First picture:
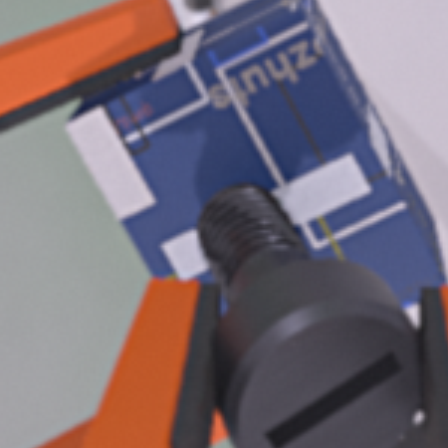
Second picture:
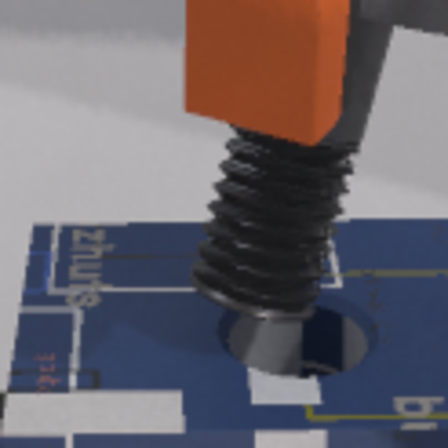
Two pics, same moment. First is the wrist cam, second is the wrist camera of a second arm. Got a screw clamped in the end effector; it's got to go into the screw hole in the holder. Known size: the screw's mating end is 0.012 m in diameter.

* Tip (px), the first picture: (238, 221)
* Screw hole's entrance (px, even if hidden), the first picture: (250, 240)
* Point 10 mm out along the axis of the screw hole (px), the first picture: (245, 274)
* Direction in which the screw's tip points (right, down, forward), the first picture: [-0.29, -0.30, 0.91]
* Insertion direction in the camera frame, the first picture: [0.05, -0.18, 0.98]
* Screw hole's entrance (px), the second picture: (297, 331)
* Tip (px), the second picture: (250, 298)
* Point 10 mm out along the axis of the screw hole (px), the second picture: (299, 232)
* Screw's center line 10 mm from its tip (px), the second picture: (279, 192)
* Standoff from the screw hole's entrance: 3 mm
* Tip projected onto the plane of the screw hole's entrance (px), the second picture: (250, 327)
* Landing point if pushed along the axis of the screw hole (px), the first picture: (239, 212)

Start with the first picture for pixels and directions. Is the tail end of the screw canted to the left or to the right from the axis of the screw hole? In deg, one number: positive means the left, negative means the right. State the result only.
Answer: -20.5

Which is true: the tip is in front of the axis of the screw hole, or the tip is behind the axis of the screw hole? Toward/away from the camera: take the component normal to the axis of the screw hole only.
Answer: In front

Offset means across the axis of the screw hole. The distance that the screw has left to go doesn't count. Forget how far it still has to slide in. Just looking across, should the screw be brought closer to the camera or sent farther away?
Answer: farther away

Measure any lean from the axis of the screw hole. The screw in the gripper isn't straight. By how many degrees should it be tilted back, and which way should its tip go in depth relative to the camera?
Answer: 4.7°, tip away from the camera

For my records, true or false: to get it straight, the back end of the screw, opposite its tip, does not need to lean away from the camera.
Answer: True

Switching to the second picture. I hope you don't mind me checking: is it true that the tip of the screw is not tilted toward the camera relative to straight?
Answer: No

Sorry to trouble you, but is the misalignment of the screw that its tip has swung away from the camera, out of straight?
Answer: No
